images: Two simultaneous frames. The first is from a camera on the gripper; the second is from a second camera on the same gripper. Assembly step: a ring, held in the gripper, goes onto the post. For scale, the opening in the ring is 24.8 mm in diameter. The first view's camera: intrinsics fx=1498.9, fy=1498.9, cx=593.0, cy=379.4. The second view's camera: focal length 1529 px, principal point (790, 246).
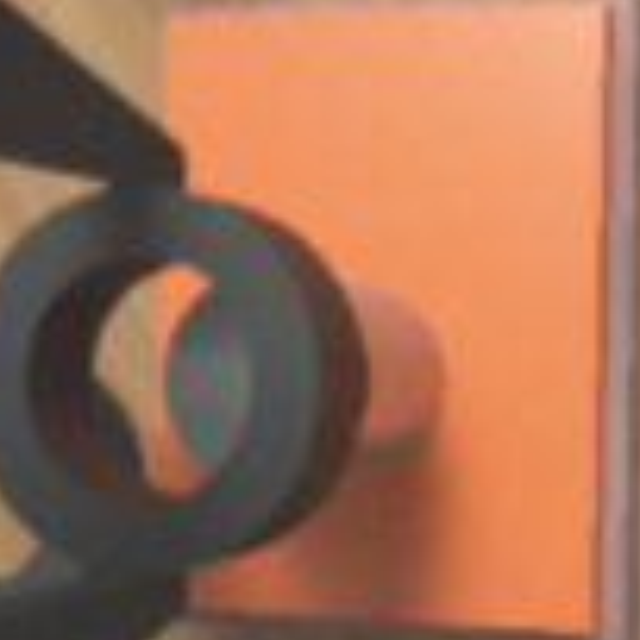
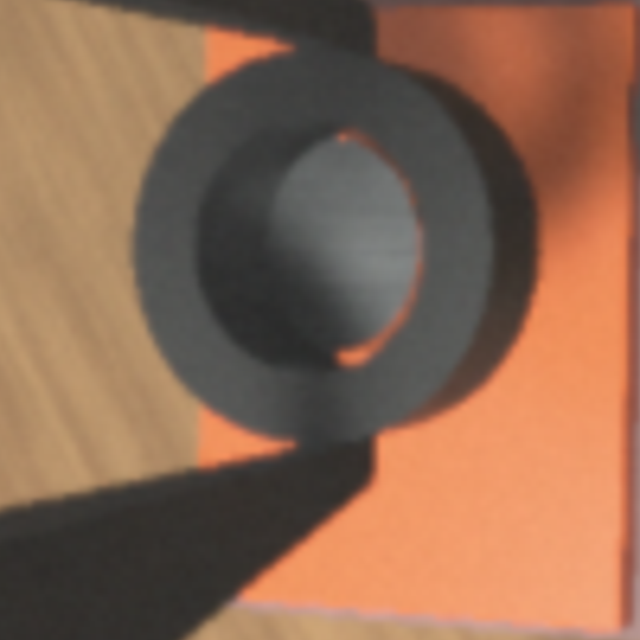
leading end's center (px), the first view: (197, 379)
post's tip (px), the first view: (264, 380)
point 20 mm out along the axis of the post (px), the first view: (168, 380)
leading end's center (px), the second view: (370, 246)
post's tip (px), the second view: (315, 246)
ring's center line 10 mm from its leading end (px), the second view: (319, 246)
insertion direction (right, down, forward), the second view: [0.23, 0.00, 0.97]
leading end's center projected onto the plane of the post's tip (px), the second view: (376, 246)
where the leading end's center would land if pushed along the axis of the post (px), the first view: (203, 379)
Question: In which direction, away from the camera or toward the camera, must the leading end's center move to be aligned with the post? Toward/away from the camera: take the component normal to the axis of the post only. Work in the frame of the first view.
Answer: toward
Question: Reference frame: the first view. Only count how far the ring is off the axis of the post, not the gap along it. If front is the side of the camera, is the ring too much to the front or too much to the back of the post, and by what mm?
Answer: Too much to the back, 7.1 mm.
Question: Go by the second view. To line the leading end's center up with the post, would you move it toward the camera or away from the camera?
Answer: away
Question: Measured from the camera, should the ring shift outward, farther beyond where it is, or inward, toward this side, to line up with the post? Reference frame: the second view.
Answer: Outward
